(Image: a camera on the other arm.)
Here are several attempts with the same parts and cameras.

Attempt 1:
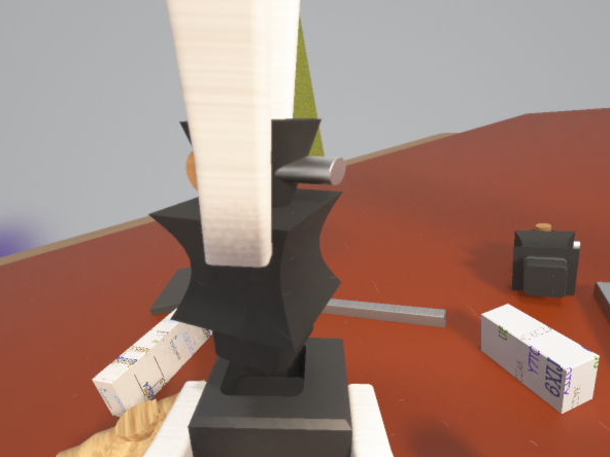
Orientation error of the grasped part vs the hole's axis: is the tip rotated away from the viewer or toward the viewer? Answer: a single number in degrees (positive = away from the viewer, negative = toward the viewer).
0
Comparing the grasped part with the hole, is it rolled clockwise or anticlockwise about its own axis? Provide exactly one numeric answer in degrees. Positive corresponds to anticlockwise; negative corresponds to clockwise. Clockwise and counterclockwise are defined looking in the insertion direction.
-21
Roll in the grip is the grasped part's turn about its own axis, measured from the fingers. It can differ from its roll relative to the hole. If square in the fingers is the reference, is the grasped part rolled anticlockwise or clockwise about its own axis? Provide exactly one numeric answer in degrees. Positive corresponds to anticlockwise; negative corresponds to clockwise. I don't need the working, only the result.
-21
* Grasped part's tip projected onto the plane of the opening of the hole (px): [268, 361]

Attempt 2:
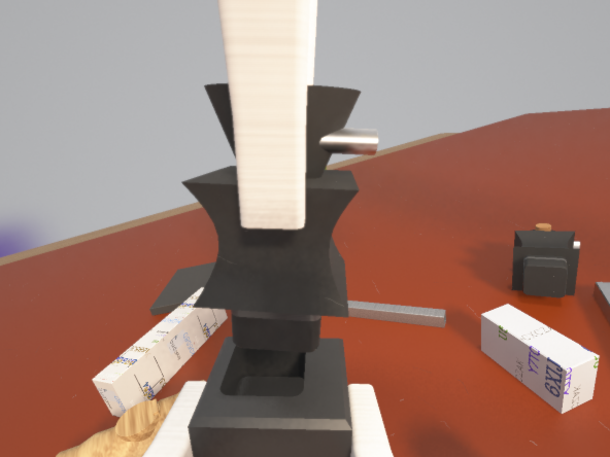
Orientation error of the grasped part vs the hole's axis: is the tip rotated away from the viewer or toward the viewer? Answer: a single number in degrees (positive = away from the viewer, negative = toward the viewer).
-2
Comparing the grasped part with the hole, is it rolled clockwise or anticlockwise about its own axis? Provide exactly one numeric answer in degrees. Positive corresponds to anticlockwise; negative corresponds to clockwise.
-2
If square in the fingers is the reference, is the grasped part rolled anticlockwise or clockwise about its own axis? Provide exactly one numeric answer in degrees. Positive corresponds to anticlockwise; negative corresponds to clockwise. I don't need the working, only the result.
-2
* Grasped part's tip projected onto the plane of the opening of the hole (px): [282, 365]

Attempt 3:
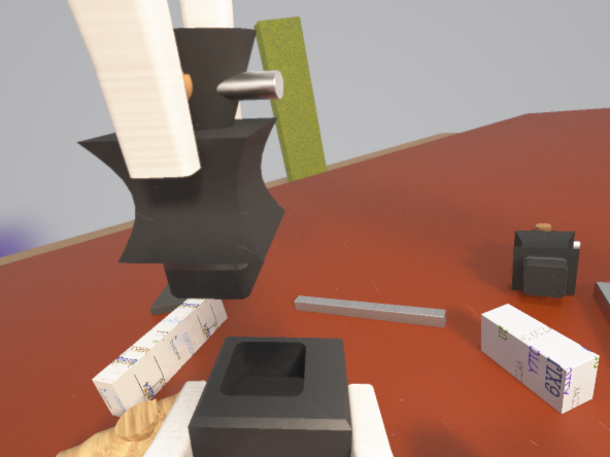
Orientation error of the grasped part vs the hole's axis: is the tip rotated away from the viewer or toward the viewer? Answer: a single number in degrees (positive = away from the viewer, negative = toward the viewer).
5
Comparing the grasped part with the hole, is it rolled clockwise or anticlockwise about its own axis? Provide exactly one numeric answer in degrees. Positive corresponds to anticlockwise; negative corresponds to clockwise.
-4
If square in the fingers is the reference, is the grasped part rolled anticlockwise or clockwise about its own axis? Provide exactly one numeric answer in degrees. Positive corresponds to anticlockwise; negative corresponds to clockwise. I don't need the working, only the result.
-4
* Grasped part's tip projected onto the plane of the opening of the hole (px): [229, 346]
